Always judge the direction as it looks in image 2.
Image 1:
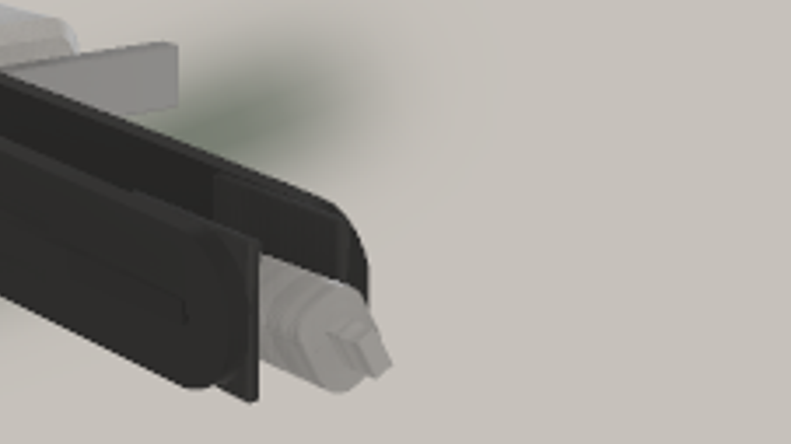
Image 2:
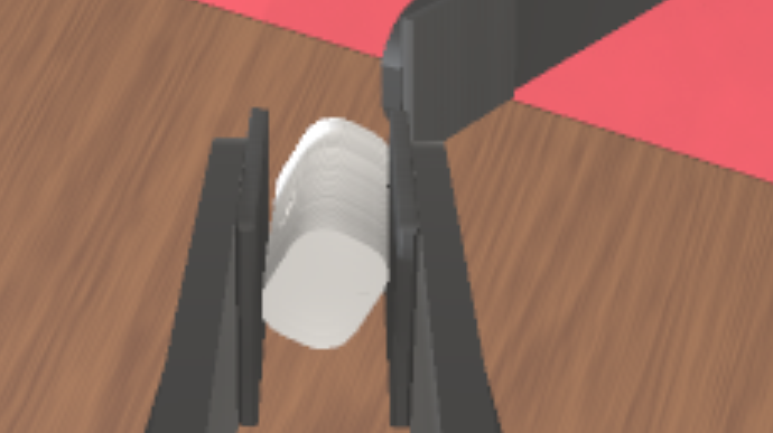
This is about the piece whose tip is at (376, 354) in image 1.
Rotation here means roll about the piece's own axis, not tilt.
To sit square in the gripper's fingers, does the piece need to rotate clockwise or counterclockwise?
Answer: Counterclockwise
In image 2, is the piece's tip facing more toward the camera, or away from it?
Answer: Away
